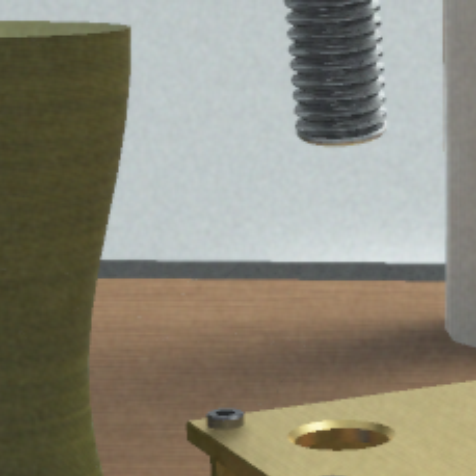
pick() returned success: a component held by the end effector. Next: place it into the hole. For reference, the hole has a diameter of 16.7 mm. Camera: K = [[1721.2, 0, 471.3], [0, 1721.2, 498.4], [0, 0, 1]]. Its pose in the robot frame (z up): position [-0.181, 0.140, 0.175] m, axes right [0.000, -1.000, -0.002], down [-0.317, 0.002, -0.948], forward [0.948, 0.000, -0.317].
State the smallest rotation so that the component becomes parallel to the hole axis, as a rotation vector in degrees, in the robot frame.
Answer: [2, 12, 0]
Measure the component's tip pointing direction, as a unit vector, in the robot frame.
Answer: [0.20, -0.03, -0.98]
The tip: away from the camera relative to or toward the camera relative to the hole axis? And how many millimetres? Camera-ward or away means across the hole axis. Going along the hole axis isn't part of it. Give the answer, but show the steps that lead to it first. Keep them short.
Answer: Tip at (341, 132), hole at (341, 434)
Gap along the axis ≈ 51.8 mm
Pushed straight in, it lands at (349, 427)
Its miss has a component of 7.5 px away from the camera
Scale that way ≈ 1.57 px/mm
Offset = 7.5 / 1.57 = 4.8 mm
Answer: away, 4.8 mm
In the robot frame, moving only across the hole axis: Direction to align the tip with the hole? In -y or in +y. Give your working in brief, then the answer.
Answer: Move right ≈ -1.4 mm, along [0.08, -1.00, 0.00]
Move away from the camera ≈ -4.7 mm, along [1.00, 0.08, 0.00]
y: -1.4 × -1.0 + -4.7 × 0.08 = 1.0 mm
Answer: +y
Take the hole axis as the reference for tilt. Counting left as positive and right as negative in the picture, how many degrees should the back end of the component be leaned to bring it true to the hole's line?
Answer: -3°
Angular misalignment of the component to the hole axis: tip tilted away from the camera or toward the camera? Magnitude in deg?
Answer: away, 11°
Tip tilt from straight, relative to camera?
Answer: 11° away from the camera.
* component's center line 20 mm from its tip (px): (332, 13)
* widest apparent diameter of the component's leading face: 86 px
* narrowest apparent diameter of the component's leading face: 27 px
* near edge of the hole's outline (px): (342, 448)
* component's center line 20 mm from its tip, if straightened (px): (338, 9)
